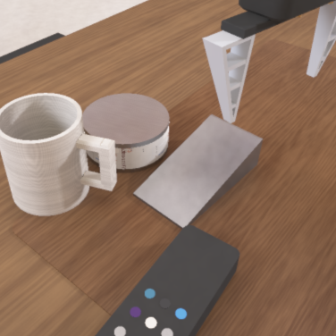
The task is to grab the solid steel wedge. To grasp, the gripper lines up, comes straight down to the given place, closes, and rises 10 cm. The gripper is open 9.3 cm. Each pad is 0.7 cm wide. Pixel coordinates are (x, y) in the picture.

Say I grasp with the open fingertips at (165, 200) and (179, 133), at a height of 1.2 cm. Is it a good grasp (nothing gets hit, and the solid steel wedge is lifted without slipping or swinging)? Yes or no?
No
